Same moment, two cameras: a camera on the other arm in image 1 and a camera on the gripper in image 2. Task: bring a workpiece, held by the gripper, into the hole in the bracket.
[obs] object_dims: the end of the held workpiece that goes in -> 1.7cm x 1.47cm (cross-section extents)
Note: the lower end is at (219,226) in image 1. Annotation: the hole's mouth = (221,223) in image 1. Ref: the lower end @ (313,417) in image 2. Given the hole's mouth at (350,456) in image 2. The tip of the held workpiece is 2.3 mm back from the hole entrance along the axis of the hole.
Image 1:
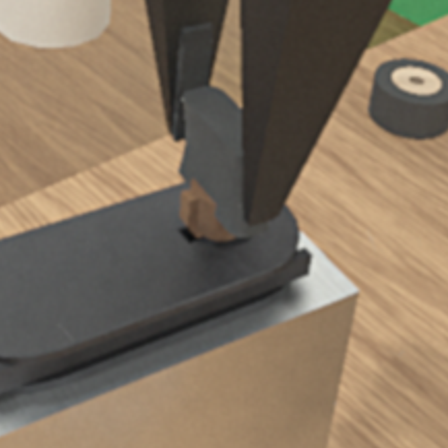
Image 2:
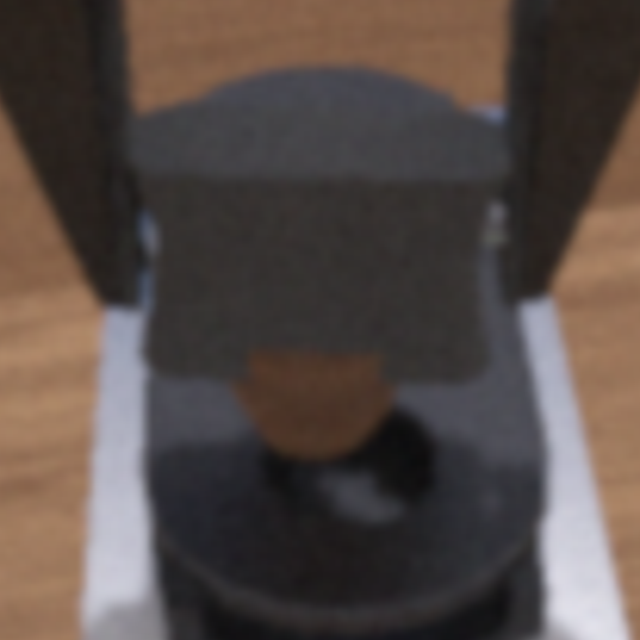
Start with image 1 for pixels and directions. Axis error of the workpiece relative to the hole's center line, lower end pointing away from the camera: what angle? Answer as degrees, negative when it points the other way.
-2

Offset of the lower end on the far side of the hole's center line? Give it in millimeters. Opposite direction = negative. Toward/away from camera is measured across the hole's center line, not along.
-4.1

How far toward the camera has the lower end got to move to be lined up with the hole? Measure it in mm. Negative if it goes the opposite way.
-4.1
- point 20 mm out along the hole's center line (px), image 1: (229,154)
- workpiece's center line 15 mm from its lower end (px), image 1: (224,173)
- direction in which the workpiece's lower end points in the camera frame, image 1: [-0.07, 0.87, 0.48]
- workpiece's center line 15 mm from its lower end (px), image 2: (316,283)
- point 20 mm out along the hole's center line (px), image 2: (349,276)
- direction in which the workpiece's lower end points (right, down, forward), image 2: [-0.03, 0.73, 0.68]
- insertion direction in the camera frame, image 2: [0.00, 0.73, 0.69]
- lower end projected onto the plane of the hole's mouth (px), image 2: (313,437)
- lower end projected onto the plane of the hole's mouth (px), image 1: (218,234)
